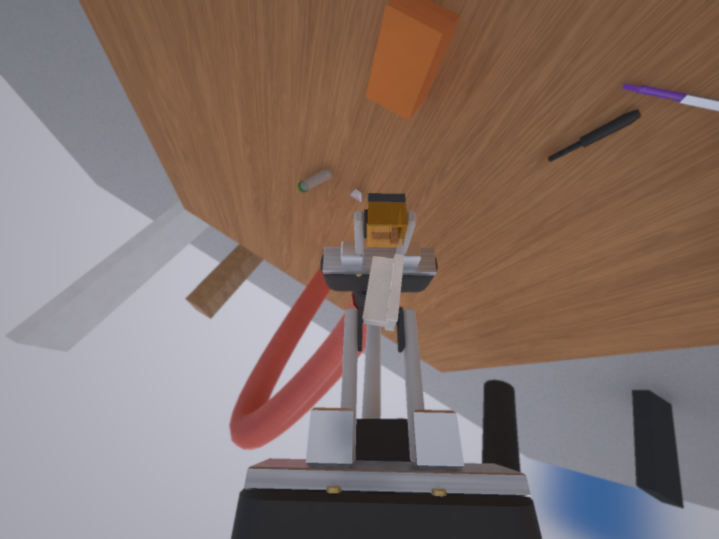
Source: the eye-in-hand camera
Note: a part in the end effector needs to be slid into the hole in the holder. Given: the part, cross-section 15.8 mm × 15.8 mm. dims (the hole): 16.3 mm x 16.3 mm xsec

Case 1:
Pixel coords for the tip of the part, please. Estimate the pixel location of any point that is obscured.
(387,260)
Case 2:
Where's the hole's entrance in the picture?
(386,237)
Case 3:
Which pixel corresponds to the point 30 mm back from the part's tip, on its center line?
(380,312)
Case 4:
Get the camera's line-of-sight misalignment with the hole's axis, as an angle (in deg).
53.1°
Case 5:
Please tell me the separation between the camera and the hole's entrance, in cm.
15.4 cm
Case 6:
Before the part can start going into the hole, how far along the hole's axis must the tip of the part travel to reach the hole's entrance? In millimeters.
18 mm
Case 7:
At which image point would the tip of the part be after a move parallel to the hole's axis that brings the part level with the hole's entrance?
(386,234)
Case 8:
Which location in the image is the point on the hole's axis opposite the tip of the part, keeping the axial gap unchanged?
(387,263)
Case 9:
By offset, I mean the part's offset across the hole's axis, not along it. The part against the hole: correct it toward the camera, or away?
away
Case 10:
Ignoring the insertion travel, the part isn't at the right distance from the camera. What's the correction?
Move it farther from the camera.
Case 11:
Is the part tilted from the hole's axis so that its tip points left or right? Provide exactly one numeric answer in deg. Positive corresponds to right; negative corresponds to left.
8.4
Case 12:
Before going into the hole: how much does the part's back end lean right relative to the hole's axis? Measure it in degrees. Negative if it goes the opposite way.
-8.4
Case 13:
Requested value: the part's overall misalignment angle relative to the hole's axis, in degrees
8.5°
